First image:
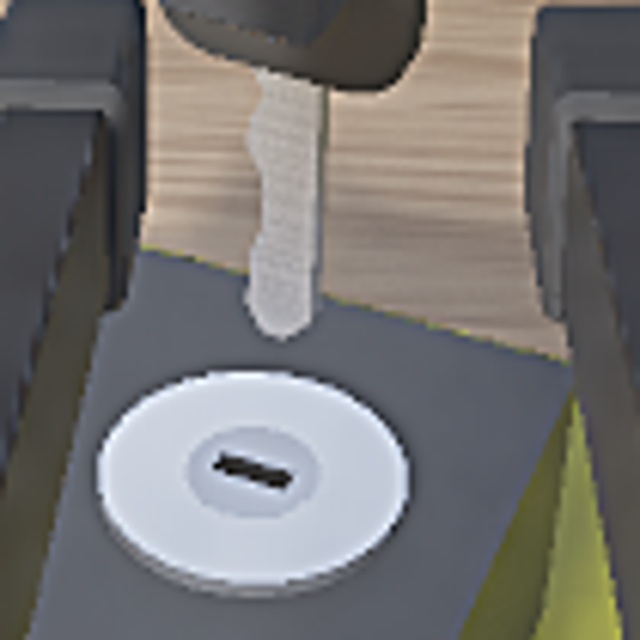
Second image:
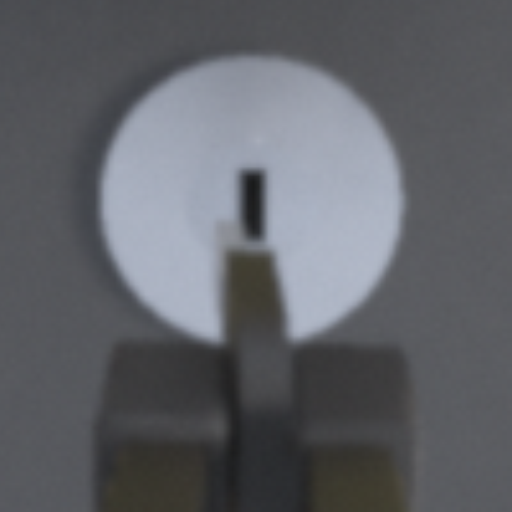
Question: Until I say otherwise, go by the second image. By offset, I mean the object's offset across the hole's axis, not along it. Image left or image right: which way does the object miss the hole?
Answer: Image left
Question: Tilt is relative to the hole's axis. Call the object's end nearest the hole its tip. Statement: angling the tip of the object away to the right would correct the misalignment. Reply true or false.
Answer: true
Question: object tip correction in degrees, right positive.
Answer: 4
